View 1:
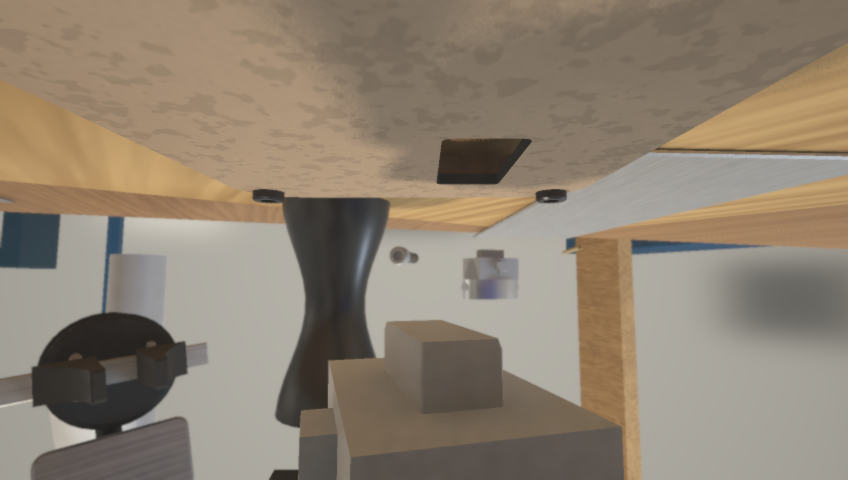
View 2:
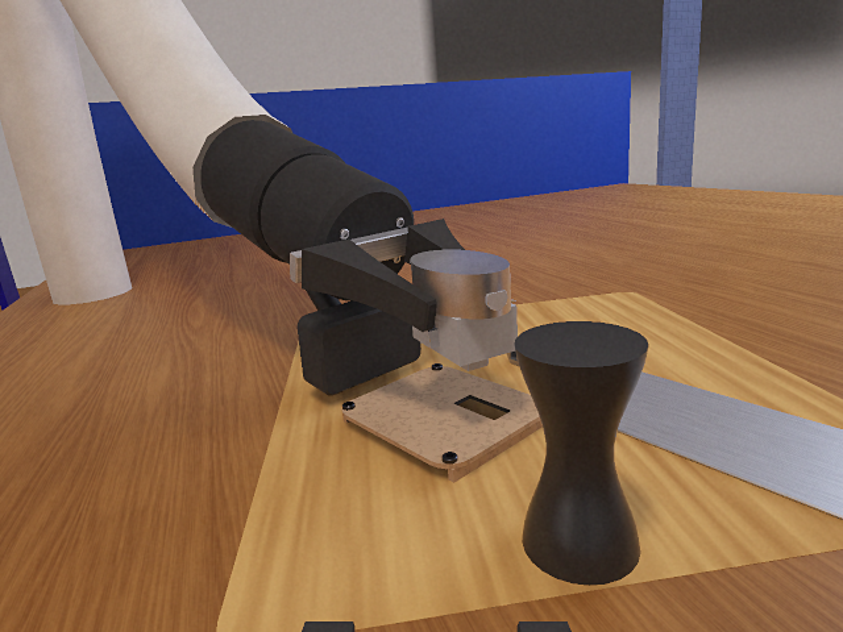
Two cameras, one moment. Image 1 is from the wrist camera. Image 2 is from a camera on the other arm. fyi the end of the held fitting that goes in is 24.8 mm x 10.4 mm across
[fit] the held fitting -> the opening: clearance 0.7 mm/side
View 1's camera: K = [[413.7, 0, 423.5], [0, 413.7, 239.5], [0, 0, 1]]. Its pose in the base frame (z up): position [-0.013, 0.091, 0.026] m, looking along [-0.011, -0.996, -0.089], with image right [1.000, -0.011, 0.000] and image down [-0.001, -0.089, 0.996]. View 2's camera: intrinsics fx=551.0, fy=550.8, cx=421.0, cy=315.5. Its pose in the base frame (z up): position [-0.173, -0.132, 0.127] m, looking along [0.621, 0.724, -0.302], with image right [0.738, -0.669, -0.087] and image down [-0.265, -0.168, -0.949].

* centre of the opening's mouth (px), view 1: (475, 166)
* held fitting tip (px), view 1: (433, 328)
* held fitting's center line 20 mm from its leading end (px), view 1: (433, 471)
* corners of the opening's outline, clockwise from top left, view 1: (442, 138), (534, 138), (497, 184), (436, 184)
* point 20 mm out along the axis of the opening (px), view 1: (476, 293)
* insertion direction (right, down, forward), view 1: [0.00, -1.00, 0.09]
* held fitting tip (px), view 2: (464, 360)
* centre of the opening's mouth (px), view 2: (481, 406)
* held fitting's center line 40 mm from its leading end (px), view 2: (458, 272)
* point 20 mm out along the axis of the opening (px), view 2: (479, 367)
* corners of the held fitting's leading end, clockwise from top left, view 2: (441, 354), (460, 349), (488, 365), (468, 371)
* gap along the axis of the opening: 25.1 mm
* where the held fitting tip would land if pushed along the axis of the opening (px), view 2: (467, 410)
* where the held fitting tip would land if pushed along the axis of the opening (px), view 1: (433, 161)
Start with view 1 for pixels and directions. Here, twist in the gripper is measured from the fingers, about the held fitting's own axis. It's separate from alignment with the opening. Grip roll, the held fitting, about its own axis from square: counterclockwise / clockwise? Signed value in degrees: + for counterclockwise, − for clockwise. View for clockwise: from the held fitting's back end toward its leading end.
-15
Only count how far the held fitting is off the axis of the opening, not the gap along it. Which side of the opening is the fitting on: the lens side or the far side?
the lens side
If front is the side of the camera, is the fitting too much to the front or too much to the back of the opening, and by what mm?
Too much to the front, 3.0 mm.
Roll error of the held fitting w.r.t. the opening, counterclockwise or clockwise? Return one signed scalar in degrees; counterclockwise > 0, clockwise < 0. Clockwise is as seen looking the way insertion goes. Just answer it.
-15
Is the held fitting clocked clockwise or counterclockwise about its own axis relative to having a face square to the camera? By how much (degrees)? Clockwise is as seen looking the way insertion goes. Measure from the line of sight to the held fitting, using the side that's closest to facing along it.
clockwise, 17°
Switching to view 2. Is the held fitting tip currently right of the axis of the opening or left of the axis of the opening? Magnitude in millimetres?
left, 6.5 mm
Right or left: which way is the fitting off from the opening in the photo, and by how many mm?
Left, 6.5 mm
